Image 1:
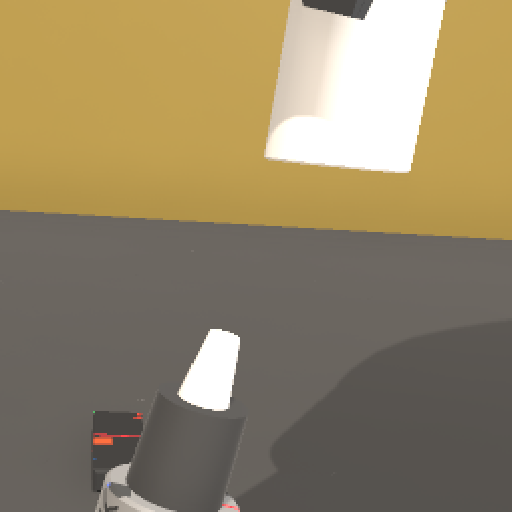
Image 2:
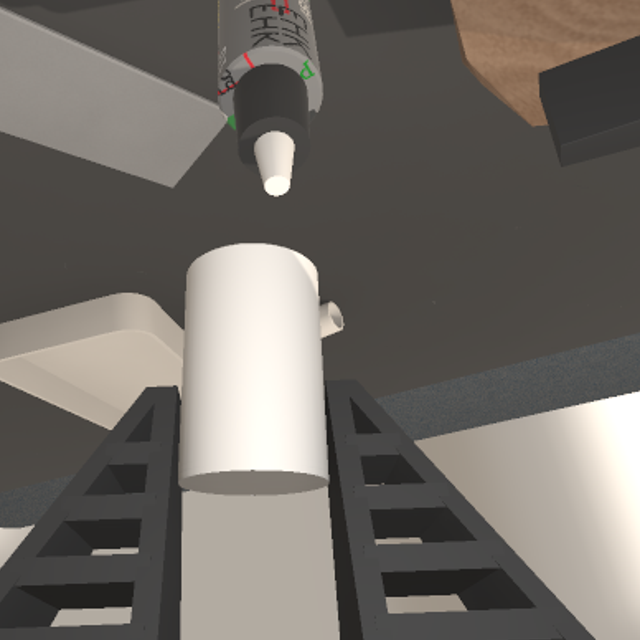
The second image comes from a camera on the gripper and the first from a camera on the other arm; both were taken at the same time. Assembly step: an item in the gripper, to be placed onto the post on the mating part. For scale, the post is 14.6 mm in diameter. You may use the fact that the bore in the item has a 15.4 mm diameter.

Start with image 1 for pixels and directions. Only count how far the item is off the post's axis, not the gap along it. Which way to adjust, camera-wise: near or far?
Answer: Near.
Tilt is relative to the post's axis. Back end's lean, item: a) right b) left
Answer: b
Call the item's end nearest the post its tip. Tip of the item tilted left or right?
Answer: Right
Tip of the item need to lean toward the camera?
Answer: No
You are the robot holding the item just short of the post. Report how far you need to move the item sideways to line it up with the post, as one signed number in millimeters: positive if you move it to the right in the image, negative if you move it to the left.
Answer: -6.8 mm
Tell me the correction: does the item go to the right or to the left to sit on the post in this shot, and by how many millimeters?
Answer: To the left, 6.8 millimeters
